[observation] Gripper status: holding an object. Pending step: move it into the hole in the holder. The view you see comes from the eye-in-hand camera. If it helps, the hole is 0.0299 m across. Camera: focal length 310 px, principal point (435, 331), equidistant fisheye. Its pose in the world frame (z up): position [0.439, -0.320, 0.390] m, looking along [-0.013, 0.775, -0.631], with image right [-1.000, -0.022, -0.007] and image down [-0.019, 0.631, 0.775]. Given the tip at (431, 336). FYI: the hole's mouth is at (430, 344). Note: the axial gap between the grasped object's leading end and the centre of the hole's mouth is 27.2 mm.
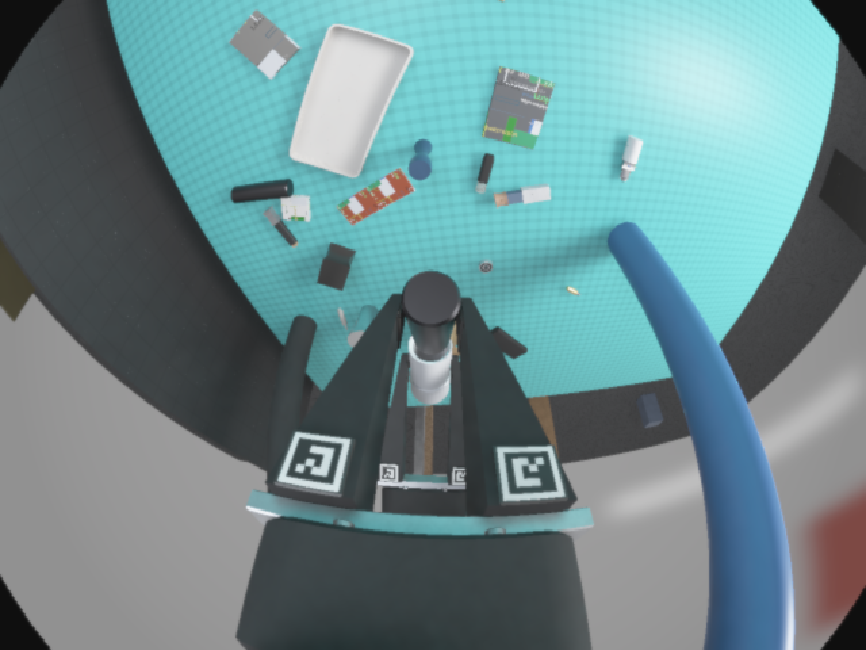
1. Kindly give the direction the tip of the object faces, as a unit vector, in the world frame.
[-0.01, 0.89, -0.46]
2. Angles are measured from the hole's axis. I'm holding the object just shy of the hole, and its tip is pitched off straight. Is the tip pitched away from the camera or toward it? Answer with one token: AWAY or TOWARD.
AWAY
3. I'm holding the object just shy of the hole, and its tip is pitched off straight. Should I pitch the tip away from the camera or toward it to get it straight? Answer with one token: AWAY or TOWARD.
TOWARD
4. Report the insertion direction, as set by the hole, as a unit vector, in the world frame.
[0.00, 1.00, -0.05]
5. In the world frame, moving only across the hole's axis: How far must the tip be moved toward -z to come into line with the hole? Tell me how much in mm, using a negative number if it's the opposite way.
11.0
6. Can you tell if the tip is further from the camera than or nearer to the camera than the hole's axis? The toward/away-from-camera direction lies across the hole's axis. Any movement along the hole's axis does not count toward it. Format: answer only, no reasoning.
Nearer
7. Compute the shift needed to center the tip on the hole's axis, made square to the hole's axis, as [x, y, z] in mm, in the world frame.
[1.0, -0.5, -11.0]
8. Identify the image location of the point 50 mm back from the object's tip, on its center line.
(431, 320)
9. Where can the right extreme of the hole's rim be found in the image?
(448, 345)
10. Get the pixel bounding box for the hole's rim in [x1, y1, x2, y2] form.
[412, 330, 448, 360]
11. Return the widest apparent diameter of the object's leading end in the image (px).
33 px
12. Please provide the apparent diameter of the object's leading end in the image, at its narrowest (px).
32 px
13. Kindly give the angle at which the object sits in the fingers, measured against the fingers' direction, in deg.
45.7°
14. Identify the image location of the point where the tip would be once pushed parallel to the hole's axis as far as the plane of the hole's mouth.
(431, 356)
